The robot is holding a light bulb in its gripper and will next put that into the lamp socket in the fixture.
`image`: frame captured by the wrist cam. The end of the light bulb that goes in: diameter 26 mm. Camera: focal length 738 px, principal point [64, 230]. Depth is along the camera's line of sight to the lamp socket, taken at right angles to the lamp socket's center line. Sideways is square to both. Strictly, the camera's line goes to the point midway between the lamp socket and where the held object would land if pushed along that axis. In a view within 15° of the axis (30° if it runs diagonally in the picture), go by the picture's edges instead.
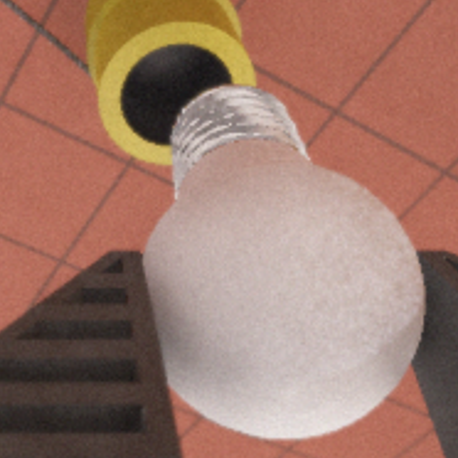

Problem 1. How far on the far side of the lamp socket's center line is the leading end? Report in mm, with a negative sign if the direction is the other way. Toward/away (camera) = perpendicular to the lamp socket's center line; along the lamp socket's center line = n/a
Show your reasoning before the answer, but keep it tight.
Leading end at [230, 137], lamp socket at [176, 97]
Gap along the axis ≈ 18.4 mm
Pushed straight in, it lands at [215, 98]
Its miss has a component of 13.9 px away from the camera
Scale that way ≈ 3.82 px/mm
Offset = 13.9 / 3.82 = 3.6 mm
=> 3.6
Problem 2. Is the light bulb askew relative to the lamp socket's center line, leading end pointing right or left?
Right
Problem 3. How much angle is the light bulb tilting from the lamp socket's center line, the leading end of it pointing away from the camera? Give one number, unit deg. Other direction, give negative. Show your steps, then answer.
If it were straight, the light bulb would be seen about 32° from end-on
It's seen about 28° from end-on
Its rear end leans 32 - 28 = 4° towards the camera, so its leading end points away from the camera
=> 4
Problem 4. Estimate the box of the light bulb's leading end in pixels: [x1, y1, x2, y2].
[174, 86, 286, 185]
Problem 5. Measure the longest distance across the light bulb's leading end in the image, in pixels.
114 px
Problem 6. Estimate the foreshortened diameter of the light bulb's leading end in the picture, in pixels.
97 px
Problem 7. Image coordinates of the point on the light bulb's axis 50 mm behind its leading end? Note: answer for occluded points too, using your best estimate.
[269, 284]
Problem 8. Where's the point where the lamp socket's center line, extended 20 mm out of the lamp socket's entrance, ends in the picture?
[188, 140]
